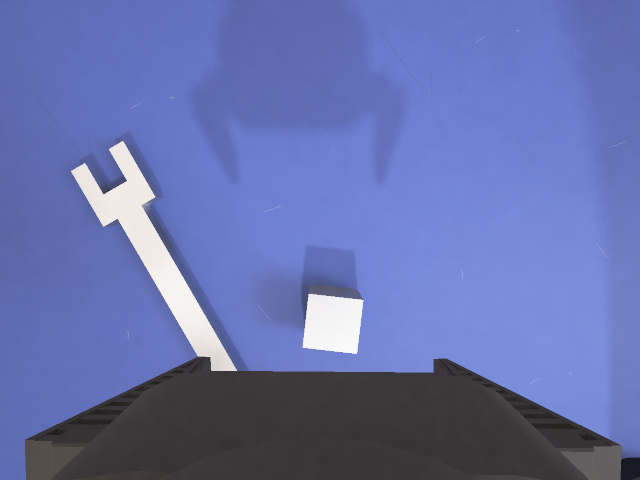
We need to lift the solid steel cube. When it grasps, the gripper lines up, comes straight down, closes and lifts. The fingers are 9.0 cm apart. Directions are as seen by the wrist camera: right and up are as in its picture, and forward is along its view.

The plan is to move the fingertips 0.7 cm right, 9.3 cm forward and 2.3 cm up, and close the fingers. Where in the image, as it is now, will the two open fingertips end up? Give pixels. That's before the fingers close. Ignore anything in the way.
[265, 281] and [398, 282]

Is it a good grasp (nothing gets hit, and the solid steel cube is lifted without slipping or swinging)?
No.

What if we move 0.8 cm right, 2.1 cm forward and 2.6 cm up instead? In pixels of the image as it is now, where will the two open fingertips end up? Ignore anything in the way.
[242, 293] and [435, 294]

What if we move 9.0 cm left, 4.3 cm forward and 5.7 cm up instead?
[66, 228] and [235, 229]
